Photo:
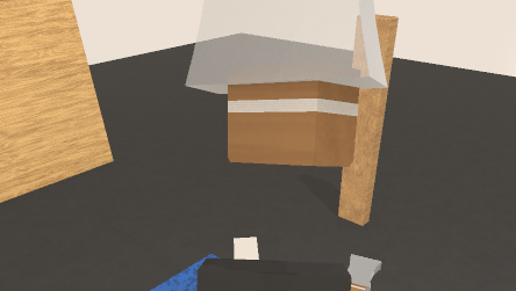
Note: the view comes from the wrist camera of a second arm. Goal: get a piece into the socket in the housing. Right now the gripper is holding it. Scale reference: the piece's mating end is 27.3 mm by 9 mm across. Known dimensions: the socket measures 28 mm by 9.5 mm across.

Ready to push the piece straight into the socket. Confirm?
Not yet. Turn the piece 27.8° counterclockwise, as seen from its rear end. Then guide it straight in.
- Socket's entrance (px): (274, 266)
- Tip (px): (279, 164)
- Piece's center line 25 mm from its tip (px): (284, 22)
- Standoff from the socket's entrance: 21.0 mm
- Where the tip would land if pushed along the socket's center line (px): (275, 266)
